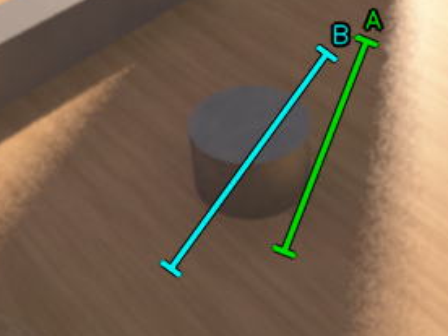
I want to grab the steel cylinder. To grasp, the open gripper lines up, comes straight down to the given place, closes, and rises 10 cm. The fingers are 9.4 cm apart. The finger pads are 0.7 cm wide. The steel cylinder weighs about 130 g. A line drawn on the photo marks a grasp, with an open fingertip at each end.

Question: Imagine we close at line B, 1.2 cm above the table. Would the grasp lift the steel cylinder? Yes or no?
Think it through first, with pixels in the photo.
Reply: Open fingertips: (170, 268) and (326, 53)
Way in: clear.
The fingers overlap it by 0.8 cm from their tips.
Width at the pads: 3.1 cm
Once gripped, the pads press on it head-on.
Weight: about 130 g
Center of mass: (250, 150), 0.3 cm horizontally from the middle of where it's gripped
The pads can hold that.
Answer: Yes
